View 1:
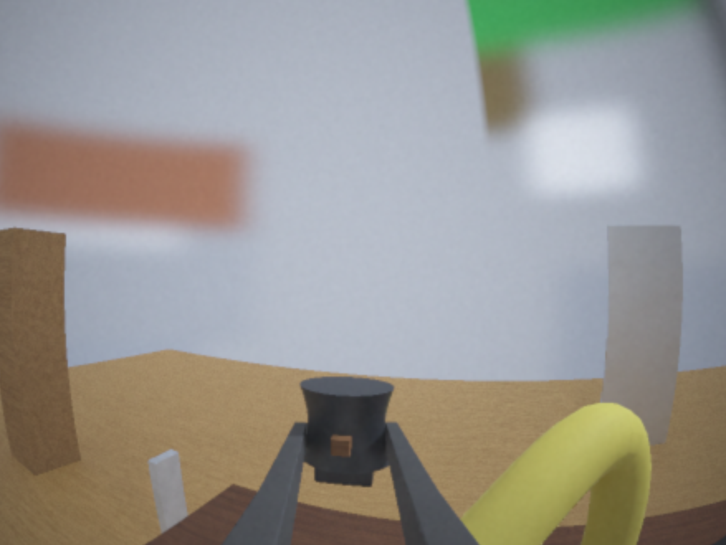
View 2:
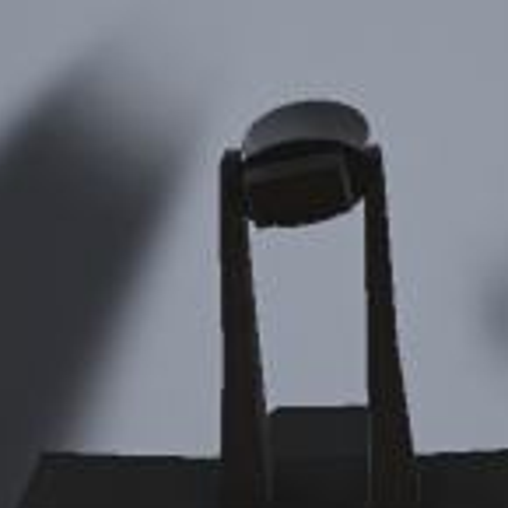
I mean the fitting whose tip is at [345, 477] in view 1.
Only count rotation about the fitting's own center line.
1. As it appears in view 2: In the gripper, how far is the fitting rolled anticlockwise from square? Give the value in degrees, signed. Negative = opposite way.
10
